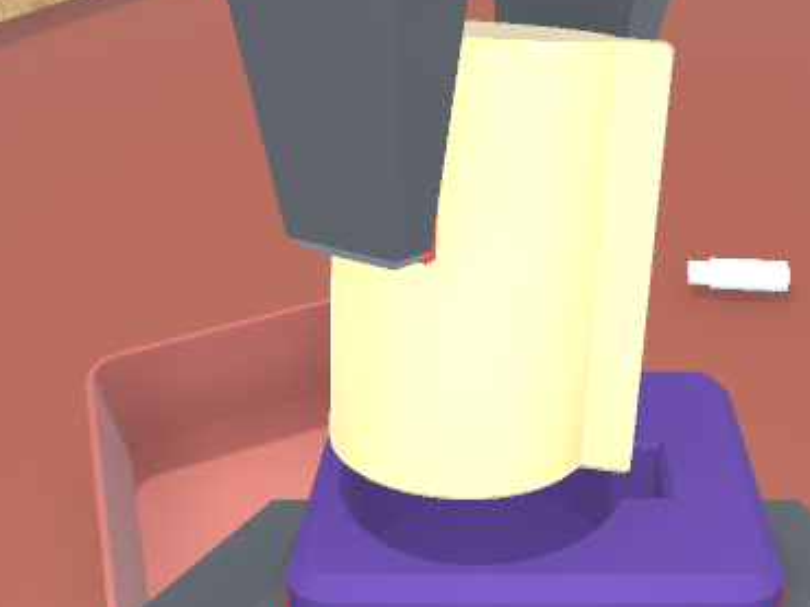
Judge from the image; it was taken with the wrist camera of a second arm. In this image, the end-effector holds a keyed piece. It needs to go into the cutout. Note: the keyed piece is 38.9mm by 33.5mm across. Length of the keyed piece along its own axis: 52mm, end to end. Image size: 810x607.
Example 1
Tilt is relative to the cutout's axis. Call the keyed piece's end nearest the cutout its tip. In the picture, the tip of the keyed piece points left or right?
left
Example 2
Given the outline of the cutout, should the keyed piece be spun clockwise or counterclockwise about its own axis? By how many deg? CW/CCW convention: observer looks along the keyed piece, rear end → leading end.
9° counterclockwise
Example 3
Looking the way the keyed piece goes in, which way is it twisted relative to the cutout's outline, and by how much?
Clockwise, 9°
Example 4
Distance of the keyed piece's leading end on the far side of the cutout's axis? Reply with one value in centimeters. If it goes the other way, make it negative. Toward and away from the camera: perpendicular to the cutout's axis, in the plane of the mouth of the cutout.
0.05
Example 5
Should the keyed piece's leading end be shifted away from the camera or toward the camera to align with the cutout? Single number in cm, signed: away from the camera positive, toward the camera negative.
-0.05
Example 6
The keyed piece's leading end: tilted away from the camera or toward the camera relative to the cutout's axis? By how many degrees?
9° toward
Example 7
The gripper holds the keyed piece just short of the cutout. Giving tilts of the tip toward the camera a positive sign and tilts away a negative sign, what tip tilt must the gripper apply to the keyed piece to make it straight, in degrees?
-9°
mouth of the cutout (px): (484, 467)
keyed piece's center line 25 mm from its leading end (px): (470, 254)
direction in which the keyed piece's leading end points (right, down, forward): [-0.07, 0.95, 0.30]
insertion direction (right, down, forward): [0.00, 0.89, 0.45]
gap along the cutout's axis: 0.42 cm
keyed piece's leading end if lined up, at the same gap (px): (483, 440)
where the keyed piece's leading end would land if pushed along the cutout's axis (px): (462, 466)
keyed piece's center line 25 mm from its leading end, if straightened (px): (454, 265)
